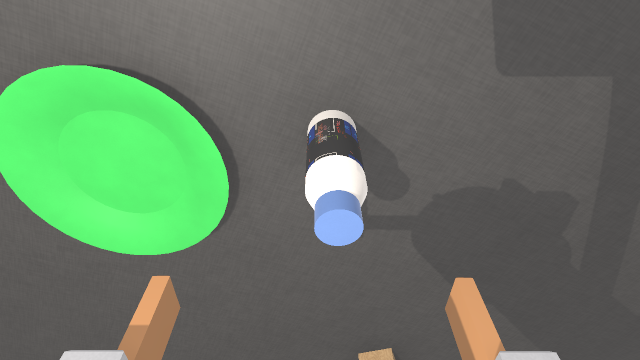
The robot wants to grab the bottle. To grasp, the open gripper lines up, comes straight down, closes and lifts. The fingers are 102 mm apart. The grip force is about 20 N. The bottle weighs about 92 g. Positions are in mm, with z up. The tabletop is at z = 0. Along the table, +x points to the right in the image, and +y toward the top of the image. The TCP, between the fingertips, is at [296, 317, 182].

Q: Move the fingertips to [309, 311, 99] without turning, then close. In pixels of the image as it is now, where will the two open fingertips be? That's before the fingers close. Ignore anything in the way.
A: [248, 176] and [426, 178]

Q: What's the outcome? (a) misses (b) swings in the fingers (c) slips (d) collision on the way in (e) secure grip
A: c
